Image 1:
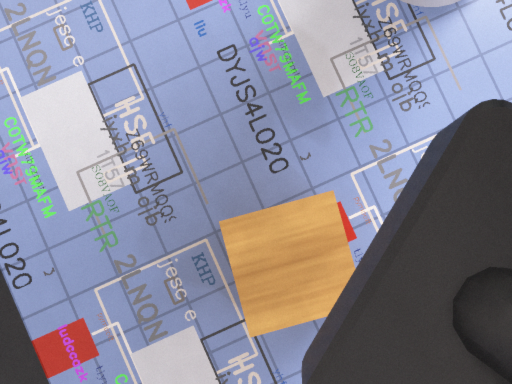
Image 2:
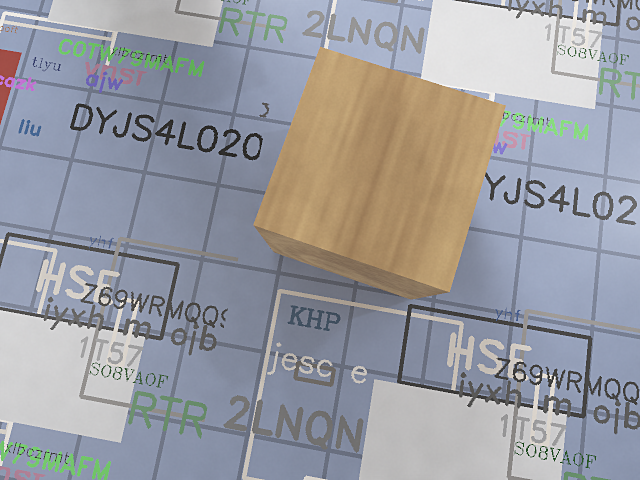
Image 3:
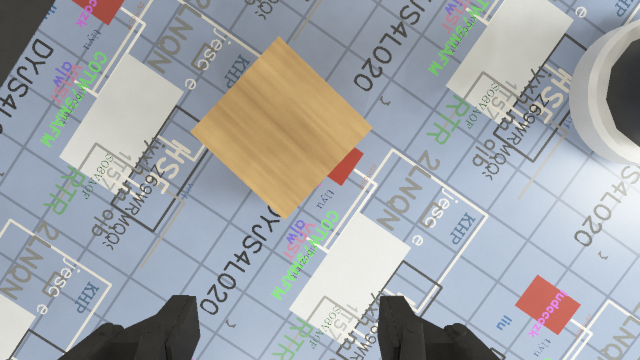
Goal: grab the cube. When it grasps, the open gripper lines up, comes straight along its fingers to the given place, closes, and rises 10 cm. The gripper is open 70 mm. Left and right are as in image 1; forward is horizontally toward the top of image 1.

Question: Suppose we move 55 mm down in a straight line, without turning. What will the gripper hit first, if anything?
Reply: Nothing
